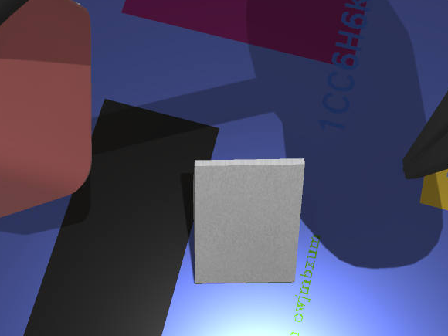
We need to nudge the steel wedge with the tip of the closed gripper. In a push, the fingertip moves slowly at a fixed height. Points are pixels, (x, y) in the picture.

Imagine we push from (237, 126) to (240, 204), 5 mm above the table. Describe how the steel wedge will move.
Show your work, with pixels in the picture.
In the picture, it goes mostly down.
The center of mass is at (244, 213). Projected to the push's height, it's at (242, 217).
The push's line passes through the center of mass.
Pushing down, through the center of mass, slides it with almost no turn.
Answer: It slides along with almost no turn.
